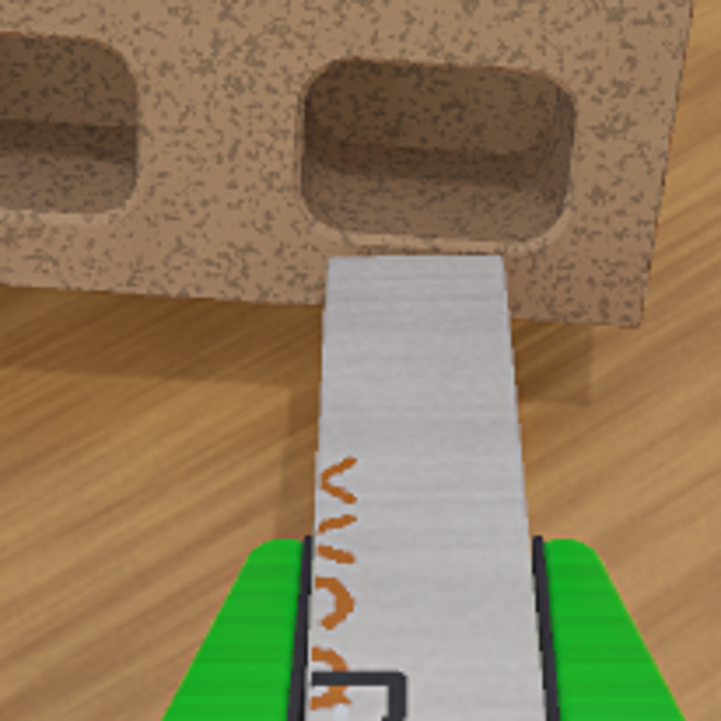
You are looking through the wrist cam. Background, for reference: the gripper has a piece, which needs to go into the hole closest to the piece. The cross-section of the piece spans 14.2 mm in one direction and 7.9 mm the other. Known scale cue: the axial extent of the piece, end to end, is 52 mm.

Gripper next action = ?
Swing the piece's rear end 5° closer to the camera, pivoting on its tip. Twist it 4° clockwise, as seen from its rear end. Move the piece 11.7 mm closer to the camera. Then push it straight in.
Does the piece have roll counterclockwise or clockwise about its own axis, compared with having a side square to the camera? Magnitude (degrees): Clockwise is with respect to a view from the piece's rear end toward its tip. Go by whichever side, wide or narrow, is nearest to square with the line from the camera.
1° clockwise
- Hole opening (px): (436,158)
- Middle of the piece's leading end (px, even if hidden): (415,291)
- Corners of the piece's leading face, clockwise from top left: (335,258), (495,257), (493,323), (337,324)
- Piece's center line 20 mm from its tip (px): (418,453)
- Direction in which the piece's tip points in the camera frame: [-0.02, -0.60, 0.80]
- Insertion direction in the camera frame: [0.00, -0.52, 0.85]
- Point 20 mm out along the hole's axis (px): (438,288)
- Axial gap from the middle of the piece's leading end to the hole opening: 0.6 mm
